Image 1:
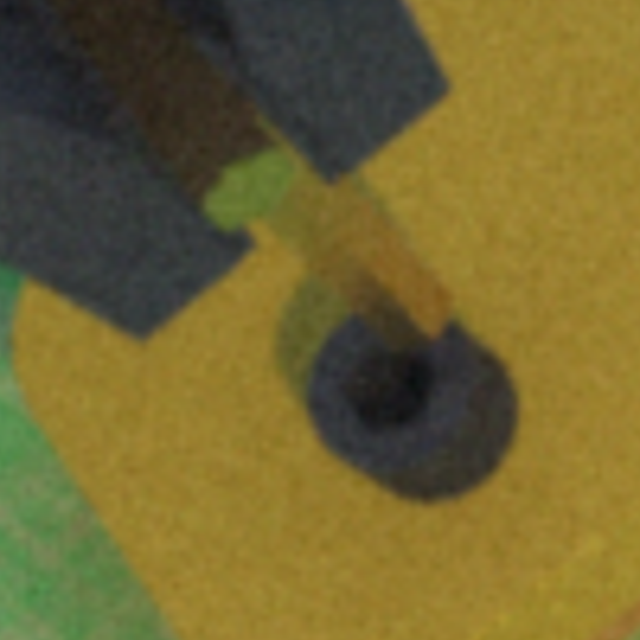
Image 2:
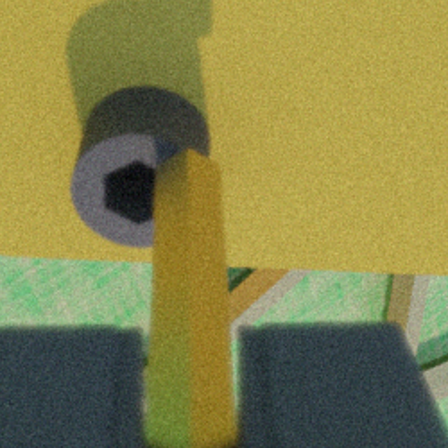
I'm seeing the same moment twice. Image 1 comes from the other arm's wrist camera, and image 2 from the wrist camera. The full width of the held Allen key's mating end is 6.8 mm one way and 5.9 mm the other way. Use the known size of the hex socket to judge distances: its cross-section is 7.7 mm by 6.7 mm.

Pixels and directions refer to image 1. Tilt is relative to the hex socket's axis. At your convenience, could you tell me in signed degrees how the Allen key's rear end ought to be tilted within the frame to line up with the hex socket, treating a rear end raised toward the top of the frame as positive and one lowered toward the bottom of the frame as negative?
-5°
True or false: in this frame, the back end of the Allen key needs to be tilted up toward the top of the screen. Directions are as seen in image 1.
False
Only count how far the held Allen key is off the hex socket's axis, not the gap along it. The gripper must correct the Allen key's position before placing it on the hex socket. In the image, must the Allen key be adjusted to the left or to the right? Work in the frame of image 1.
To the left
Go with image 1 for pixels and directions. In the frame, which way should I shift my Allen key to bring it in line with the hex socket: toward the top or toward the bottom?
bottom
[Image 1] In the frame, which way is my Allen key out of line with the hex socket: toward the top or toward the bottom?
top
